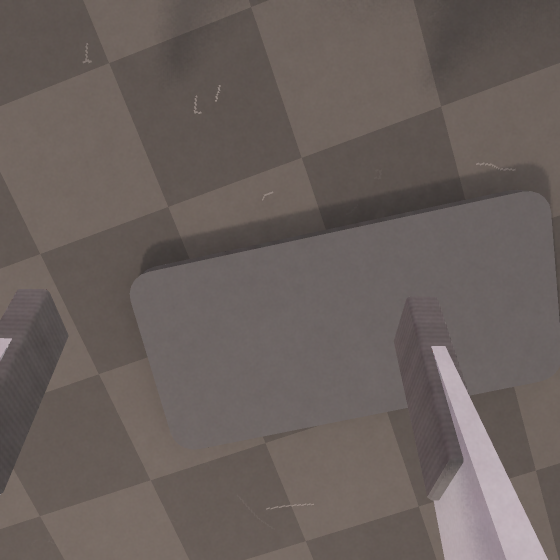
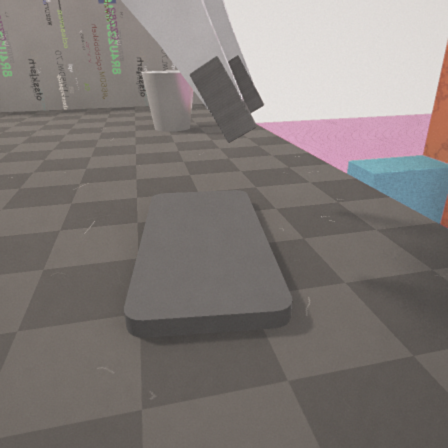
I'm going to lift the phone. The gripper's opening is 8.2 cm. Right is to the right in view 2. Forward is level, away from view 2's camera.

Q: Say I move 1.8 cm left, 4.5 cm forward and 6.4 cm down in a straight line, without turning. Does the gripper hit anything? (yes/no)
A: yes
